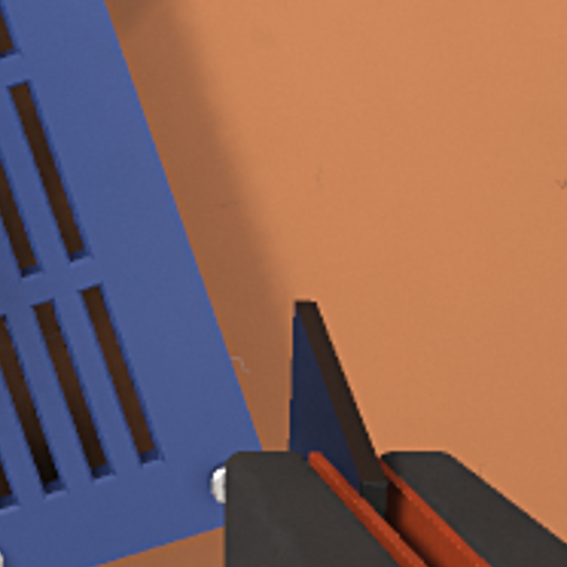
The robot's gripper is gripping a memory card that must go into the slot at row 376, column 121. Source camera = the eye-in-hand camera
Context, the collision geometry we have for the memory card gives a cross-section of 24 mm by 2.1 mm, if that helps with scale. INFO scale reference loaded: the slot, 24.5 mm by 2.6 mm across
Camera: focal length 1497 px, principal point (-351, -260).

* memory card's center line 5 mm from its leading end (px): (309, 436)
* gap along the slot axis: 41 mm
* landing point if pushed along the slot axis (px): (180, 261)
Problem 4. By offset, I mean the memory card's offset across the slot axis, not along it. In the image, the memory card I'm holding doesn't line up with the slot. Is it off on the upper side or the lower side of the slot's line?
upper
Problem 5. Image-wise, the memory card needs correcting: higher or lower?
Lower
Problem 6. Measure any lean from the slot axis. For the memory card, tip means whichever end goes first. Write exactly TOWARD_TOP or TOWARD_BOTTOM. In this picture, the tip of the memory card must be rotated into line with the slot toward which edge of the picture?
TOWARD_BOTTOM
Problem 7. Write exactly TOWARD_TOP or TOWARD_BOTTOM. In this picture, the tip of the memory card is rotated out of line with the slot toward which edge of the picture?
TOWARD_TOP
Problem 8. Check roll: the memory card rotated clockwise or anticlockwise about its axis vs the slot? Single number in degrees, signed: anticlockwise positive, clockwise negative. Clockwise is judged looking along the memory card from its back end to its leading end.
-19
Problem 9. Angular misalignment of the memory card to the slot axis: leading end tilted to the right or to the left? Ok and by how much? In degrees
right, 11°
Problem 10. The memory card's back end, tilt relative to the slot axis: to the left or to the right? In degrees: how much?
left, 11°
